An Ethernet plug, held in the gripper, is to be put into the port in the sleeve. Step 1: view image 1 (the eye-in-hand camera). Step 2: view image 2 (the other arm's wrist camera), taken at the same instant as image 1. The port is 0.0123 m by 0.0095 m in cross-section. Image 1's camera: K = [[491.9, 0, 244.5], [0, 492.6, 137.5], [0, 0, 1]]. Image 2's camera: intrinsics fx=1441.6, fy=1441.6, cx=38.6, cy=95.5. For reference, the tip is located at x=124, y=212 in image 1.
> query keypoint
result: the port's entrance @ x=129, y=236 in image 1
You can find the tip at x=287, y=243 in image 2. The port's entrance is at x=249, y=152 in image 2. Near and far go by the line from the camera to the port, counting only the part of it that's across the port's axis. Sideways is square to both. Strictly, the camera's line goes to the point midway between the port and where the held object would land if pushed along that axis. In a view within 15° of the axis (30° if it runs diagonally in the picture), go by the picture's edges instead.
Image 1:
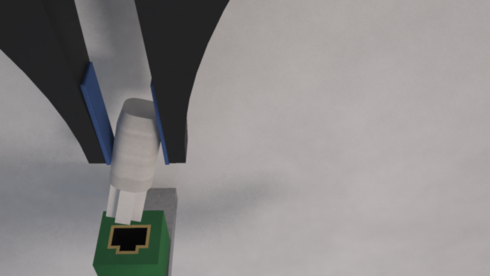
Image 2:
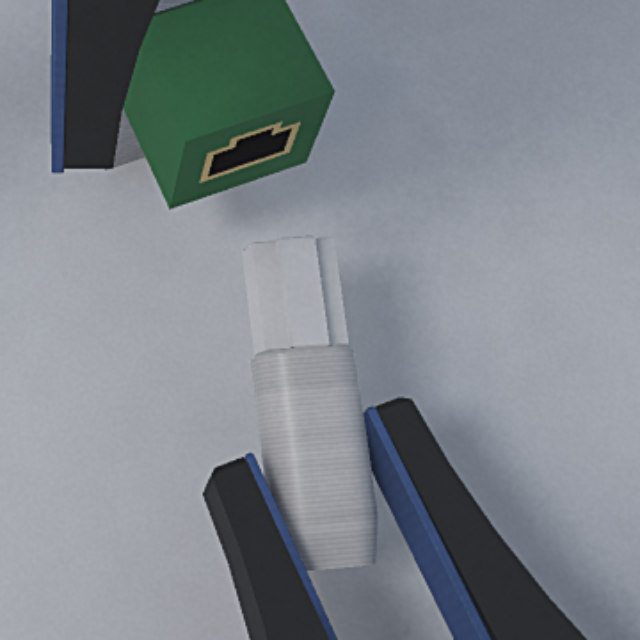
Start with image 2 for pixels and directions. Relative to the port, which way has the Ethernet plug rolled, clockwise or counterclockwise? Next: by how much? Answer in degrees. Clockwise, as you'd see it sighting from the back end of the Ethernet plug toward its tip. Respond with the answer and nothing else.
Clockwise, 1 degree
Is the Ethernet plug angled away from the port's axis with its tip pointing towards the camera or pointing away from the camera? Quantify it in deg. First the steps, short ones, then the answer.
If it were straight, the Ethernet plug would be seen about 73° from end-on
It's seen about 81° from end-on
Its back end leans 81 - 73 = 8° away from the camera, so its tip points towards the camera
So: Towards, 8 degrees
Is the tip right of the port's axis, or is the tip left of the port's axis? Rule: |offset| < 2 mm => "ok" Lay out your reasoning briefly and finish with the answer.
Tip at x=287, y=243, port at x=249, y=152
Gap along the axis ≈ 14.5 mm
Pushed straight in, it lands at x=243, y=156
Its miss has a component of 7.0 px left
Scale that way ≈ 6.96 px/mm
Offset = 7.0 / 6.96 = 1.0 mm
So: ok
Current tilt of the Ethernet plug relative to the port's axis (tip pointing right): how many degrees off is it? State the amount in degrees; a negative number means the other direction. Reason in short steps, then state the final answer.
Tip at x=287, y=243
30 mm back along its center line: x=315, y=463
If it were straight, that would be at x=385, y=441
The difference has a component of 73.1 px left
At about 7.56 px/mm, that's 73.1 / 7.56 = 9.7 mm
Its back end leans asin(9.7 / 30) = 19° that way, so its tip points right
So: 19
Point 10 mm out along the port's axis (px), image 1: x=124, y=221
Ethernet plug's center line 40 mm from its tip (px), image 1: x=141, y=117
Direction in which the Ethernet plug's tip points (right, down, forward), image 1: [-0.26, 0.79, 0.55]
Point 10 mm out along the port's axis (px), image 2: x=279, y=211
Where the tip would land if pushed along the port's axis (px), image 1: x=131, y=234
